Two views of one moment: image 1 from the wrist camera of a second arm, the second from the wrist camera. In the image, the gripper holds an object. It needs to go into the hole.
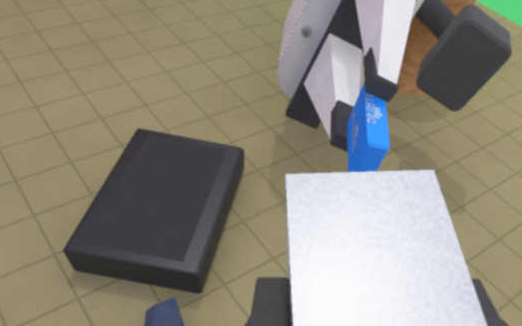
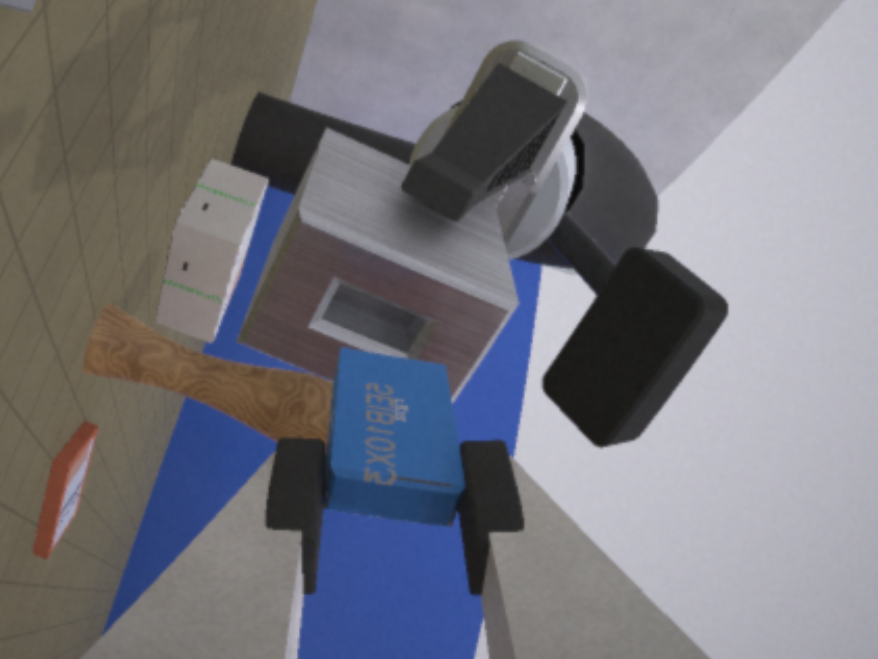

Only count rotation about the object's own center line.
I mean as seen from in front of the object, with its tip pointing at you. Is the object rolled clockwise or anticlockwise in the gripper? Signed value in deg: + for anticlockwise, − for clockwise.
10

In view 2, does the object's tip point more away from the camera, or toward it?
Away

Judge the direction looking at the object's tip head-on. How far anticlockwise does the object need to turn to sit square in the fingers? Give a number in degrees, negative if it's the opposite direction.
-10

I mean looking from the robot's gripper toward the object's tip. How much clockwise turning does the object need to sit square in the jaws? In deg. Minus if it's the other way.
-10
